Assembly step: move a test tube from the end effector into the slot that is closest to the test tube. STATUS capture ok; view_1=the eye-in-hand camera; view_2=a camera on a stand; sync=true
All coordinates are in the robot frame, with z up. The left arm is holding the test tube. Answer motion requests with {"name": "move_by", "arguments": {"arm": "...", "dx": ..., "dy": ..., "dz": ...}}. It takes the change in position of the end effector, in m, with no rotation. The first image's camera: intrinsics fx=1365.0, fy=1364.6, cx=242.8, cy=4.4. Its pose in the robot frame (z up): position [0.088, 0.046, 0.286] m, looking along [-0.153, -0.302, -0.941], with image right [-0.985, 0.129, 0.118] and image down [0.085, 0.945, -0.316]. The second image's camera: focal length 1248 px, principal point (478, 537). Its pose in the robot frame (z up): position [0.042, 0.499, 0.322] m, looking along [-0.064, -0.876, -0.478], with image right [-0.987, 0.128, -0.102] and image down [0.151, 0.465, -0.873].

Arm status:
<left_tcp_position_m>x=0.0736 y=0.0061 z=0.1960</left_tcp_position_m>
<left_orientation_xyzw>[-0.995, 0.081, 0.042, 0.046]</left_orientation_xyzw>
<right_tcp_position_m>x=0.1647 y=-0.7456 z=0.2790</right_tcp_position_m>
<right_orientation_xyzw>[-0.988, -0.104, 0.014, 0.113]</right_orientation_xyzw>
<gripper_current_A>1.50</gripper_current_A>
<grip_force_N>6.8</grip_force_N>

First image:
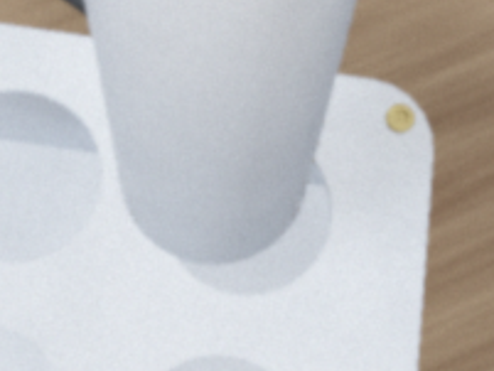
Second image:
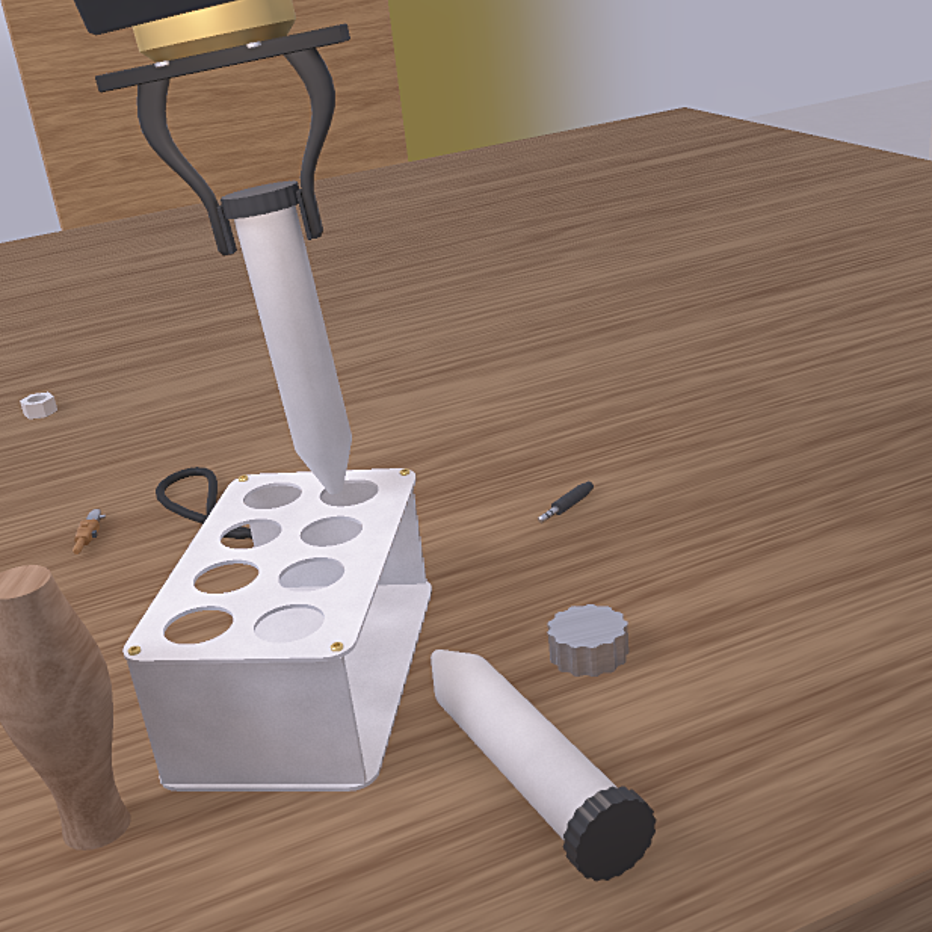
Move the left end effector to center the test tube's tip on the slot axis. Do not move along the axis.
{"name": "move_by", "arguments": {"arm": "left", "dx": -0.0054, "dy": -0.0009, "dz": 0.0000}}

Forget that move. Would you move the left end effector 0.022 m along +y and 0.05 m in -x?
{"name": "move_by", "arguments": {"arm": "left", "dx": -0.0500, "dy": 0.0220, "dz": 0.0000}}
